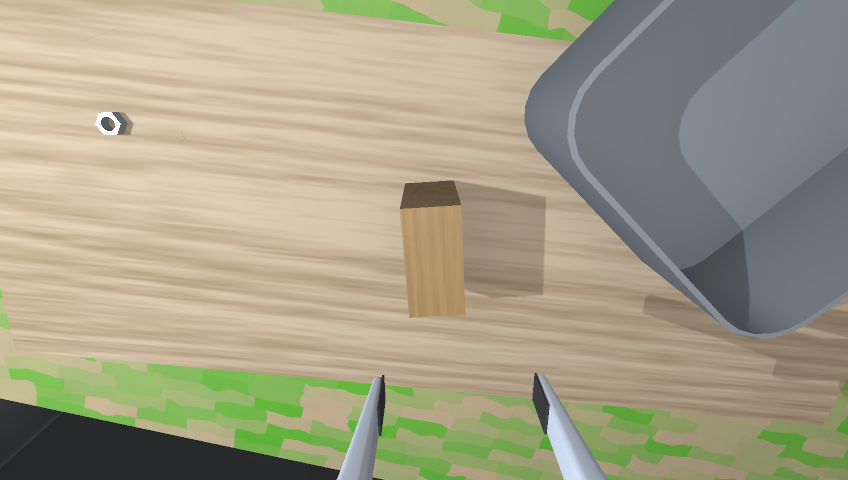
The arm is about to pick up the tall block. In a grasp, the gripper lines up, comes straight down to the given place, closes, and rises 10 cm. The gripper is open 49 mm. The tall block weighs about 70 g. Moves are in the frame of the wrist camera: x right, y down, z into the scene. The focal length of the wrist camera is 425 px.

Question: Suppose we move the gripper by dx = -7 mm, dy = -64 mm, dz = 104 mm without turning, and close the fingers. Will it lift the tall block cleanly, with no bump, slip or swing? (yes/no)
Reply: yes

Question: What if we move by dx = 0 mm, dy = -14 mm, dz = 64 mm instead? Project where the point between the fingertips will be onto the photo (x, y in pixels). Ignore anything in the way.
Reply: (449, 312)

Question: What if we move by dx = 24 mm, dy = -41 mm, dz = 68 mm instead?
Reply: (495, 255)

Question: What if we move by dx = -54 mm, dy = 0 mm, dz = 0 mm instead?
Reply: (297, 387)
